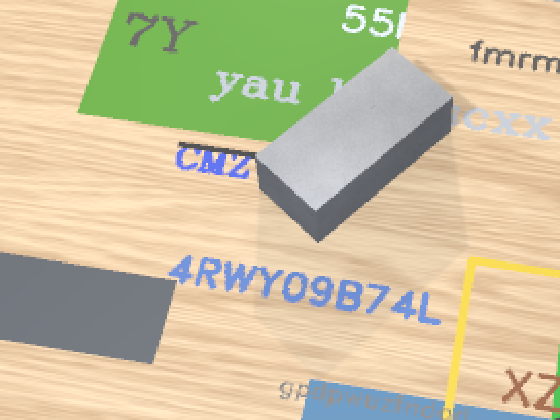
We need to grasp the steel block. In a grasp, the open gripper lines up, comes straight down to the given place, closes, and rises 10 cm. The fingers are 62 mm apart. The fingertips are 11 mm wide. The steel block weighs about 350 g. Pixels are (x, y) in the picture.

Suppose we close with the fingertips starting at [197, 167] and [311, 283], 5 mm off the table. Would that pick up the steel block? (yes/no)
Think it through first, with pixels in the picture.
Way in: clear.
Between the pads: nothing. They close 7 mm to the side of it.
Answer: no
